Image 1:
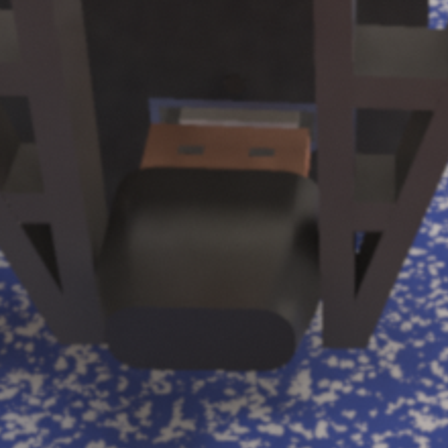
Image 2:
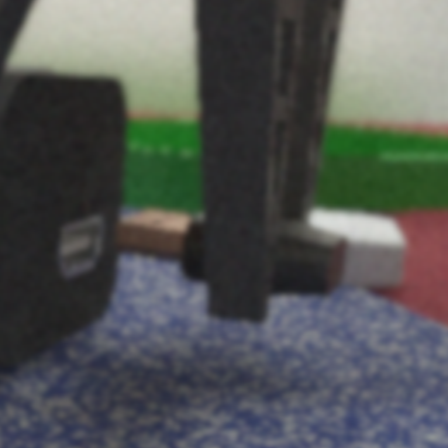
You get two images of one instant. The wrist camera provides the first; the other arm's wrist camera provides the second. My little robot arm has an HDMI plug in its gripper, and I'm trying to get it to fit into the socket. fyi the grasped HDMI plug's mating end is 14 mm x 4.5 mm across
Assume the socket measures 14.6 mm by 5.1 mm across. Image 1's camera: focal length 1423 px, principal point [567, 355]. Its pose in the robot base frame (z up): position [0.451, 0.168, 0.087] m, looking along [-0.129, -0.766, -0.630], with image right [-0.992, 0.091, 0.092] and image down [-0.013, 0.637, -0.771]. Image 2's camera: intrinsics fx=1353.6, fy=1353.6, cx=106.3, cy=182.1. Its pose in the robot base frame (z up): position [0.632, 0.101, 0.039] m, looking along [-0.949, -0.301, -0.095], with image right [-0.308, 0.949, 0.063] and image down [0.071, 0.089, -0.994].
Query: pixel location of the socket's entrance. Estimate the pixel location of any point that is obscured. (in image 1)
[238, 132]

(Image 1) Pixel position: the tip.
[232, 145]

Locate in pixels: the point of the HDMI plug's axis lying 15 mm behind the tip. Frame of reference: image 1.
[216, 246]

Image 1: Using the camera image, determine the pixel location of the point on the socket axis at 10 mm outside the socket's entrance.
[229, 188]

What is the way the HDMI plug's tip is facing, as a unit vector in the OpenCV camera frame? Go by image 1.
[-0.08, -0.68, 0.73]

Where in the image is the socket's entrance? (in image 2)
[81, 246]

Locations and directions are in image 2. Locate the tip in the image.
[130, 232]

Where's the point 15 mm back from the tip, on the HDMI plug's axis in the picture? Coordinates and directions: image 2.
[243, 250]

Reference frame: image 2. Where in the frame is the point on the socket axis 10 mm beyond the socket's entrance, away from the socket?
[154, 254]

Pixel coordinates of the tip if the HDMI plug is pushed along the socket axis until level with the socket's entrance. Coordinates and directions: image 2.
[82, 227]

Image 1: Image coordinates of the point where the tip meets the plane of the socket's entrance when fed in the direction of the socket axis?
[238, 108]

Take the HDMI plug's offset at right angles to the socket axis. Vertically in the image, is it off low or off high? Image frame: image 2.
High

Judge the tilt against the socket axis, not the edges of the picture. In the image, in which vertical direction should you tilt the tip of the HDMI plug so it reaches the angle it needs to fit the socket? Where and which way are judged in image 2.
Down
